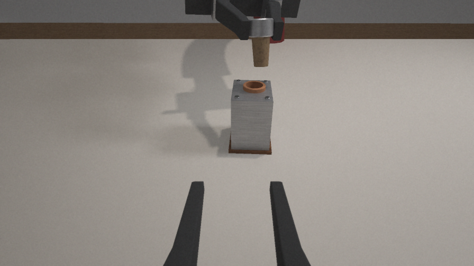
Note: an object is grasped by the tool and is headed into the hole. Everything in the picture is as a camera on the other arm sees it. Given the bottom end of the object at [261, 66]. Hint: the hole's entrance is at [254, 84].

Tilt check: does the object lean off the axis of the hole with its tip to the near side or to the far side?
near side

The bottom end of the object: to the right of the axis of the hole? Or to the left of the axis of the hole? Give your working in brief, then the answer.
Tip at [261, 66], hole at [254, 84]
Gap along the axis ≈ 19.2 mm
Pushed straight in, it lands at [260, 84]
Its miss has a component of 5.6 px right
Scale that way ≈ 0.99 px/mm
Offset = 5.6 / 0.99 = 5.7 mm
Answer: right

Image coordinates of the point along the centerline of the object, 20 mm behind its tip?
[260, 44]

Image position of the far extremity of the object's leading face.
[261, 65]

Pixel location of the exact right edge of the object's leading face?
[268, 65]

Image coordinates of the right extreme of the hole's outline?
[263, 85]

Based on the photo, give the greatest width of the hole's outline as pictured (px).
17

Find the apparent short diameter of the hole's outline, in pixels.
7

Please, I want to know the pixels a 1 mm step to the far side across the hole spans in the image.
0.4

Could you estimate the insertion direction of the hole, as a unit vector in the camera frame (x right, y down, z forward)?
[-0.01, 0.84, 0.55]

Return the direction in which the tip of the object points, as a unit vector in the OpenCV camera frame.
[0.04, 0.93, 0.37]

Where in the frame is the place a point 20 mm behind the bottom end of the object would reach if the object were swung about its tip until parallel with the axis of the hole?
[262, 45]
